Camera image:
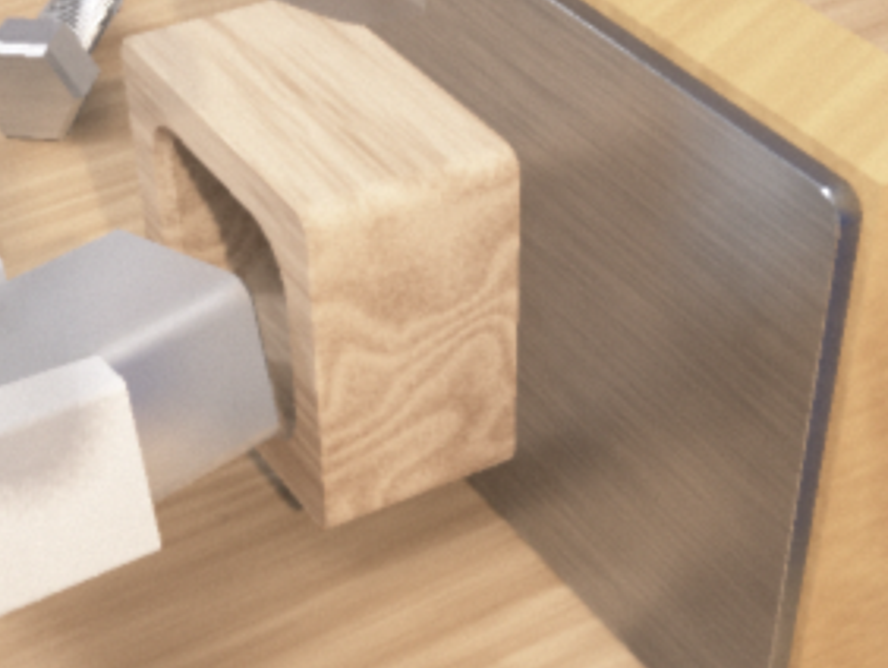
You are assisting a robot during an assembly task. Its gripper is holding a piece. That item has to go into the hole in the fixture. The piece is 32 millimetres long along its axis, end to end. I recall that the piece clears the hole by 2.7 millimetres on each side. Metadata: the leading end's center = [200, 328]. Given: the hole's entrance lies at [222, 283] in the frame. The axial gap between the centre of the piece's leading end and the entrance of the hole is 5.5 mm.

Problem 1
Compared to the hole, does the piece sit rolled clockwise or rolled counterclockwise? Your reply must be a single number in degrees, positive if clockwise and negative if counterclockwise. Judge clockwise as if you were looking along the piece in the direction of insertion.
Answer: -10

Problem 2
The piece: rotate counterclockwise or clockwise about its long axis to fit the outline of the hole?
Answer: Clockwise

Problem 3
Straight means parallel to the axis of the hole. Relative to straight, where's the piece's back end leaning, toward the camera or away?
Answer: It's leaning toward the camera.

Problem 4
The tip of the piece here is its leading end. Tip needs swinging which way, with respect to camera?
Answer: Toward the camera.

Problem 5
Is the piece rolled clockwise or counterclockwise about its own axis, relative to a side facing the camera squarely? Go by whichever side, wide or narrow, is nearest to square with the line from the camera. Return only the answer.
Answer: Clockwise

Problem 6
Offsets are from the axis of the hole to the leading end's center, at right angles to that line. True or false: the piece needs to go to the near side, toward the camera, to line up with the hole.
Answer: False

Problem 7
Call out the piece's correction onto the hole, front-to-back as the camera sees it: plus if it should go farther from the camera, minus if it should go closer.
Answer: +5.3 mm

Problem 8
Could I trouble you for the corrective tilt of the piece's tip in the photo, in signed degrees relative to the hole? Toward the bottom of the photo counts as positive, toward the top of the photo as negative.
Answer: +8°

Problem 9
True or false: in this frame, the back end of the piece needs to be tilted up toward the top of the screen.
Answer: True

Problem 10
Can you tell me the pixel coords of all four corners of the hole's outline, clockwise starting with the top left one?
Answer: [153, 122], [276, 251], [292, 446], [177, 309]

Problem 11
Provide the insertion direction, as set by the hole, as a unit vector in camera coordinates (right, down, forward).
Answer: [0.86, -0.34, 0.37]

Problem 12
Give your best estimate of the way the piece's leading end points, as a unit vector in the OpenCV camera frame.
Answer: [0.73, -0.47, 0.50]

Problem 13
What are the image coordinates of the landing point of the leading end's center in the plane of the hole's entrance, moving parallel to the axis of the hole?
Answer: [248, 312]

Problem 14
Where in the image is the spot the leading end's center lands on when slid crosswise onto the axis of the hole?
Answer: [174, 298]
